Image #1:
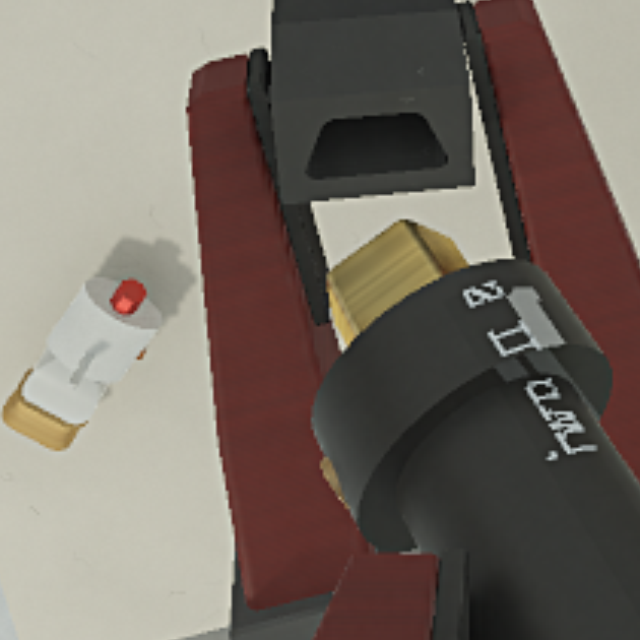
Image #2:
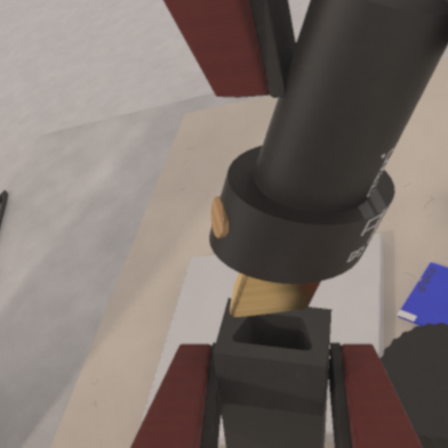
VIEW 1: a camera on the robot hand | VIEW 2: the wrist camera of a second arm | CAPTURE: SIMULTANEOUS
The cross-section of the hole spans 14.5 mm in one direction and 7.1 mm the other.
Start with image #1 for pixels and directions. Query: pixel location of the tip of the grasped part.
(379, 262)

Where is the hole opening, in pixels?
(375, 145)

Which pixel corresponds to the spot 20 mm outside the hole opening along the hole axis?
(385, 265)

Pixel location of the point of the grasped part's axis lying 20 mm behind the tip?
(456, 394)

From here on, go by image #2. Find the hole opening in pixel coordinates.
(274, 330)

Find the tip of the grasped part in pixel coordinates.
(265, 297)

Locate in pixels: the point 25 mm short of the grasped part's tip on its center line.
(310, 190)

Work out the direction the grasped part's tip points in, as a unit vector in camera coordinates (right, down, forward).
[-0.26, 0.73, 0.63]

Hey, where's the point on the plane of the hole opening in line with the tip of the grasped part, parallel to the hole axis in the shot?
(267, 349)

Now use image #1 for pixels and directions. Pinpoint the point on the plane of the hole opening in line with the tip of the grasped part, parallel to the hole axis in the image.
(373, 180)

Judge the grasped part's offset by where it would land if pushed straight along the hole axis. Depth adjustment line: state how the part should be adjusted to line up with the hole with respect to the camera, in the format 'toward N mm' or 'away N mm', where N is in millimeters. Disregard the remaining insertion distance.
toward 4.3 mm

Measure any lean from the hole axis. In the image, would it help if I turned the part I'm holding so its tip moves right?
Yes

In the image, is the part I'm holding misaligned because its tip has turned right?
No

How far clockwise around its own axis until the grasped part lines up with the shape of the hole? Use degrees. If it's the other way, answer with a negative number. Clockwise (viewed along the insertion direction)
27

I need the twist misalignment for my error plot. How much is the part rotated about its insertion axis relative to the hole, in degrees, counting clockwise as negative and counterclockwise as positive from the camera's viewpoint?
27°

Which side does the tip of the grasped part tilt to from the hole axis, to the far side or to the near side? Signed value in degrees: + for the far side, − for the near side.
-1

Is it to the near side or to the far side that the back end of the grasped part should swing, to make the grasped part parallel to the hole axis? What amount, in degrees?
1 degree to the near side

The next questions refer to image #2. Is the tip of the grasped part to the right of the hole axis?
No

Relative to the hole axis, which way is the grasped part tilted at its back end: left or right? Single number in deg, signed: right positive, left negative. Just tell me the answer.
16

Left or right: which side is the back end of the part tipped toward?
Right
